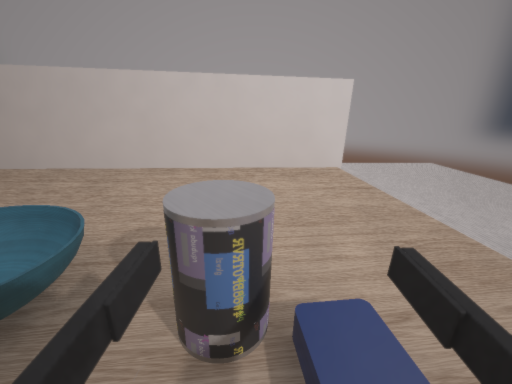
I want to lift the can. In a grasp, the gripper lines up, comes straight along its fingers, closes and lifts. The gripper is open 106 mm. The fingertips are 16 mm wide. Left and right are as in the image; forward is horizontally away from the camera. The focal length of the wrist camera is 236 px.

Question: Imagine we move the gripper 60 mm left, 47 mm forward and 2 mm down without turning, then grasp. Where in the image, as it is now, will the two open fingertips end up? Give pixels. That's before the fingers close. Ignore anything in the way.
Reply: (95, 214) and (259, 218)

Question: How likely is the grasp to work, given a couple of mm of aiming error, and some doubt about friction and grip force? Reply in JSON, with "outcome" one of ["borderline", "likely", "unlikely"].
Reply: {"outcome": "unlikely"}

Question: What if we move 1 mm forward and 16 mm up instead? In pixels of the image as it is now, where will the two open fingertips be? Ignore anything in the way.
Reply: (156, 223) and (397, 228)

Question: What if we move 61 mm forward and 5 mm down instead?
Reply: (193, 210) and (342, 214)

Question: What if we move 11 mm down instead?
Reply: (162, 274) and (385, 279)

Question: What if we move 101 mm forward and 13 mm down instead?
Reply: (205, 200) and (325, 203)

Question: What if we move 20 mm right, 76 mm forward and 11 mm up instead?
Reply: (224, 183) and (365, 186)

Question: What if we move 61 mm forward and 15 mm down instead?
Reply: (194, 224) and (340, 227)

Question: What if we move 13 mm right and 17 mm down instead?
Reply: (191, 285) and (409, 290)

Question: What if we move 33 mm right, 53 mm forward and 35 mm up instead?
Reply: (239, 158) and (409, 162)
